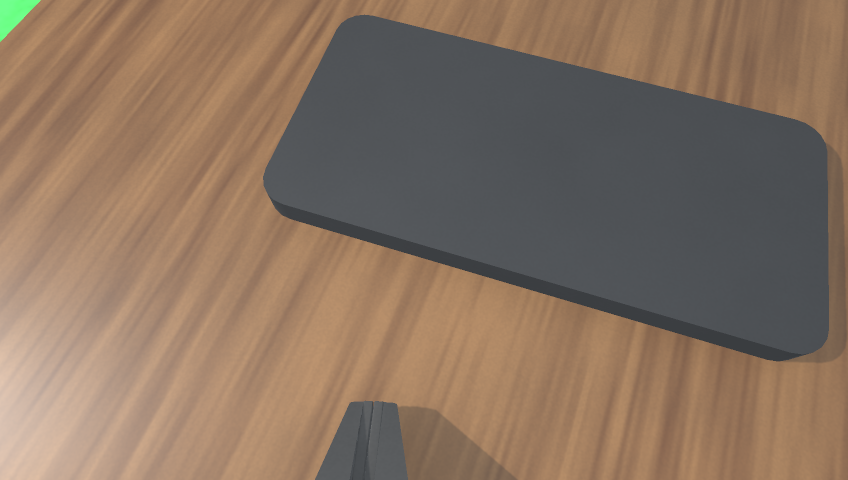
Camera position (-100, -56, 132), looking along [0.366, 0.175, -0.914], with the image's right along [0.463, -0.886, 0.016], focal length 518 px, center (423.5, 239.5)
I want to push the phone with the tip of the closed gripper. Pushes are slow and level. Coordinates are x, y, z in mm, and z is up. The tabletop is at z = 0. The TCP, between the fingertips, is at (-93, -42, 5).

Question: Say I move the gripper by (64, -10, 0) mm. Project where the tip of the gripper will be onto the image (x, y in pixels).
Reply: (521, 212)

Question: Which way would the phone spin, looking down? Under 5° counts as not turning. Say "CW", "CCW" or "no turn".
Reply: no turn
